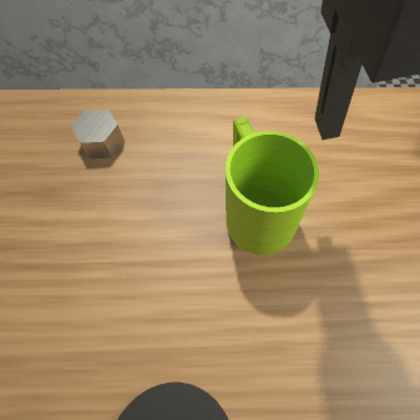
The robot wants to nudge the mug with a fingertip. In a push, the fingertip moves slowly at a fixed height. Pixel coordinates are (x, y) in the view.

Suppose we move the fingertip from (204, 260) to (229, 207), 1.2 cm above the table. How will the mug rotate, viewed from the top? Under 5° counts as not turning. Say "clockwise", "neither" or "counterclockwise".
clockwise
